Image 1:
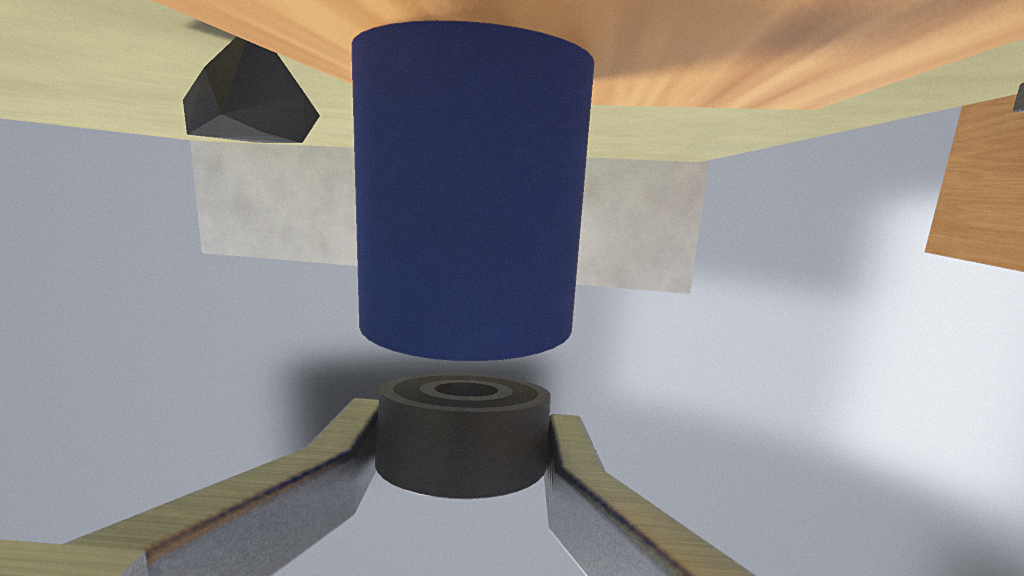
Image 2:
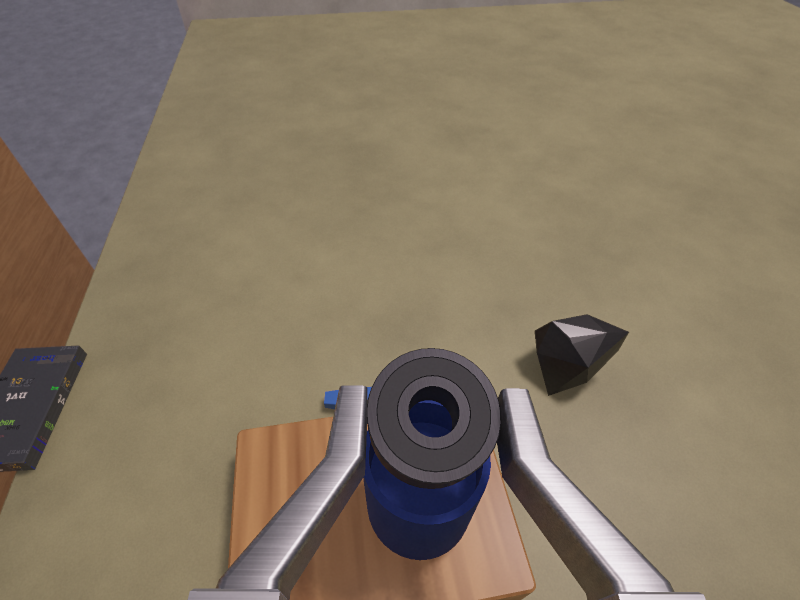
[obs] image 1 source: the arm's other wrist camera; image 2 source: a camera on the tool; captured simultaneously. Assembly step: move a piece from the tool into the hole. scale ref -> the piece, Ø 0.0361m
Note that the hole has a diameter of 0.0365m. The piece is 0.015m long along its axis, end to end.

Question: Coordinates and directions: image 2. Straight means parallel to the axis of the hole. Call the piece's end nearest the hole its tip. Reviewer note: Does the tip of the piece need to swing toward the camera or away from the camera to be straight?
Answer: The tip needs to swing 13.3° toward the camera.
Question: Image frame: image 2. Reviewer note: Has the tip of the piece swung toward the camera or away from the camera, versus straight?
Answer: The tip has swung 13.3° away from the camera.
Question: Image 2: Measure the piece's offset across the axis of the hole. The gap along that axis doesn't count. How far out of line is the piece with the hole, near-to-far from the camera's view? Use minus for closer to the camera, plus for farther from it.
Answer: +3 mm
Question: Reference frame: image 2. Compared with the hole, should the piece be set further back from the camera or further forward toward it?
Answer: Further forward
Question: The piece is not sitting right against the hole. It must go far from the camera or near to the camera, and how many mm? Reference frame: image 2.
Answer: Near to the camera, by 3 mm.
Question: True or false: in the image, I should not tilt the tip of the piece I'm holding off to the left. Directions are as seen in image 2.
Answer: True
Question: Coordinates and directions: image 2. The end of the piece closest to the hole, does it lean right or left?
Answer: It leans left.
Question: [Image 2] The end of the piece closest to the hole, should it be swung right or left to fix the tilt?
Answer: It should be swung right.
